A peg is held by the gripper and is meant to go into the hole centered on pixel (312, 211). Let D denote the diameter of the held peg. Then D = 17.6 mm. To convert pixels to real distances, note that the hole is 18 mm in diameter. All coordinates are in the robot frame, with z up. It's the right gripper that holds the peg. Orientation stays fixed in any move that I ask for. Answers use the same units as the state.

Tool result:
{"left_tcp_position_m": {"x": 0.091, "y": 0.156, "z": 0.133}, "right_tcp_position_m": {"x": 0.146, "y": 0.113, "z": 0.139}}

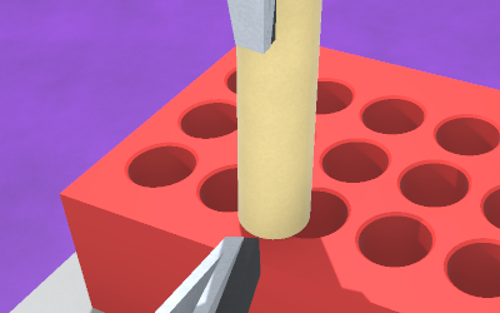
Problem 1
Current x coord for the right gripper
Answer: 0.146 m

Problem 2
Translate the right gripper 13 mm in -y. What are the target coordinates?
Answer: {"x": 0.146, "y": 0.100, "z": 0.139}

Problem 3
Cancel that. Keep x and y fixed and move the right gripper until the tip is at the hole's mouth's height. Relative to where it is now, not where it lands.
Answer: {"x": 0.000, "y": 0.000, "z": -0.001}
